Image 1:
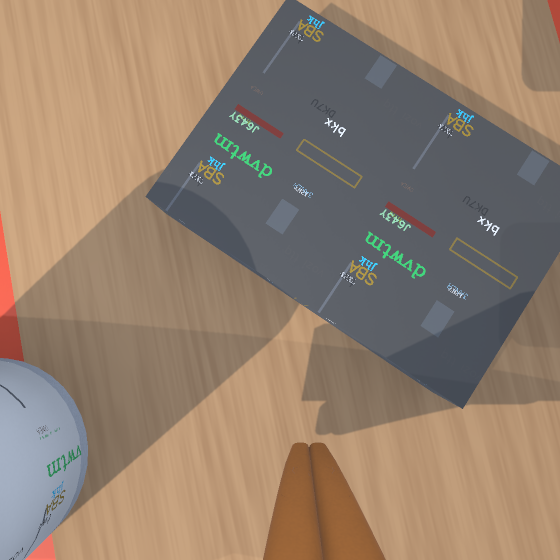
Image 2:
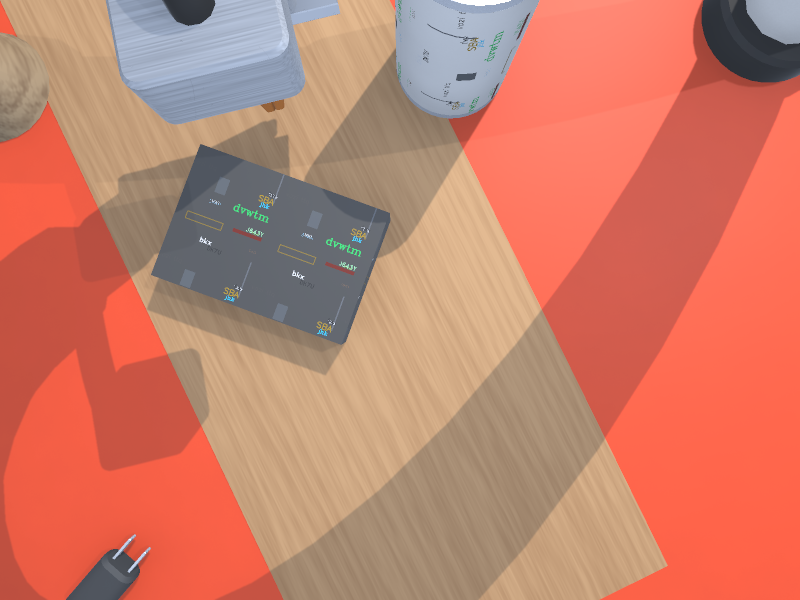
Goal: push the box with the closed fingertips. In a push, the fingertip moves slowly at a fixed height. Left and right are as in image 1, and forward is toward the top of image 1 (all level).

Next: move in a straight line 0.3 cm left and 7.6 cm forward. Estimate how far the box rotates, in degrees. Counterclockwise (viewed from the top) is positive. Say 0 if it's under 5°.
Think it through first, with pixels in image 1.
The push goes from (308, 453) to (298, 239).
In image 1, it goes mostly up.
The center of mass is at (363, 203).
The push's line passes left of the center of mass.
Pushing up, left of the center of mass, turns it clockwise.
Answer: -15
